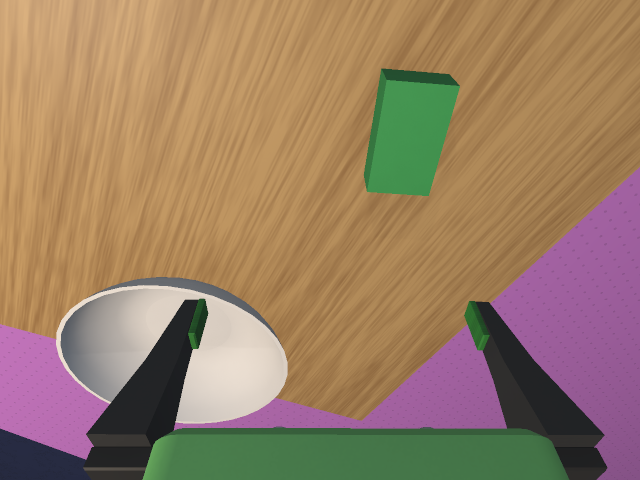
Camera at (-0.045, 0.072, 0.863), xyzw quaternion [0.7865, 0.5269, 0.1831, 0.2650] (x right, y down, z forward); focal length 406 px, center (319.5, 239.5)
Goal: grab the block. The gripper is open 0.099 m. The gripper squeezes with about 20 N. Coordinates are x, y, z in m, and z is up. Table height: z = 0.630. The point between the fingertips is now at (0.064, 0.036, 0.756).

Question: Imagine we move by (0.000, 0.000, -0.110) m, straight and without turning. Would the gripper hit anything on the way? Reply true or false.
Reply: true
